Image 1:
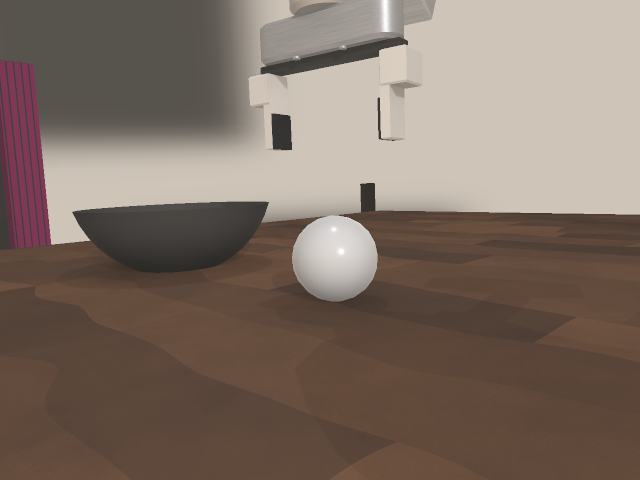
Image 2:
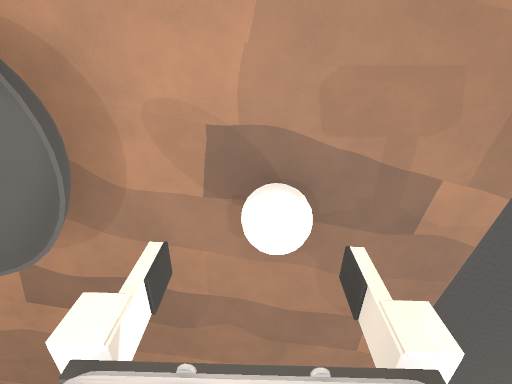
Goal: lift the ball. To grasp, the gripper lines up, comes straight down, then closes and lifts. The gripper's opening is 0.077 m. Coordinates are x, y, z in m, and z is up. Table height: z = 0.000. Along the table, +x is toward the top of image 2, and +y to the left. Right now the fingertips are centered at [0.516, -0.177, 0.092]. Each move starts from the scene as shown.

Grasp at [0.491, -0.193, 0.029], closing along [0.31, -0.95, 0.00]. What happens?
It's held firmly, and lifts cleanly.

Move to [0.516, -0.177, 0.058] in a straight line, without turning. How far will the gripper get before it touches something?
All the way
